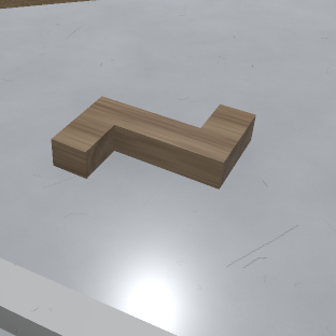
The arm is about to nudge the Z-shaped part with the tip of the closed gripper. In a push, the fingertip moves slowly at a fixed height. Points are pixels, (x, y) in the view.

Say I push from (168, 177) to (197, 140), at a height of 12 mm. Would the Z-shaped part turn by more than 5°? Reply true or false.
true
